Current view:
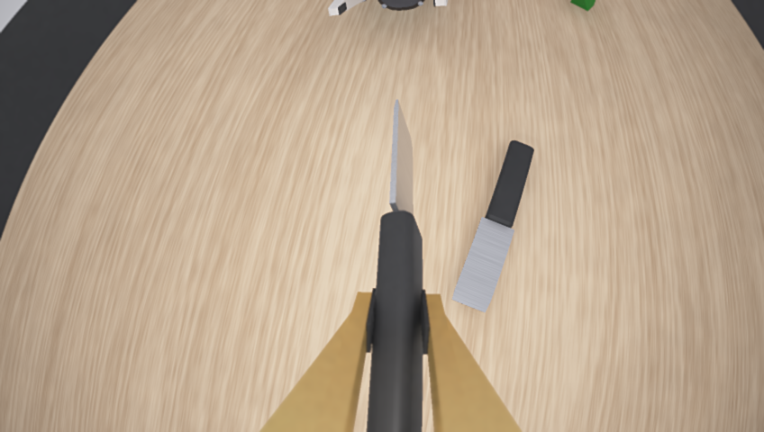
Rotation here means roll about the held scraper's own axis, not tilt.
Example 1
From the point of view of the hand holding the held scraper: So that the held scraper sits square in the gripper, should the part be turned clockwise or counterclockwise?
clockwise
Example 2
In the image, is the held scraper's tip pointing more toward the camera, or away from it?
away
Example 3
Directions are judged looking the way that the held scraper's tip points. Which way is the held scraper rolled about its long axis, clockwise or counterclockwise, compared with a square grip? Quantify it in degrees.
counterclockwise, 16 degrees
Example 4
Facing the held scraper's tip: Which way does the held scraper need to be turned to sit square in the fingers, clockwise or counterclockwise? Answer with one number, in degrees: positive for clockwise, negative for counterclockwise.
-16
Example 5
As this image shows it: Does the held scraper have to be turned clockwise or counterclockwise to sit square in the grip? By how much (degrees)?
clockwise, 16 degrees
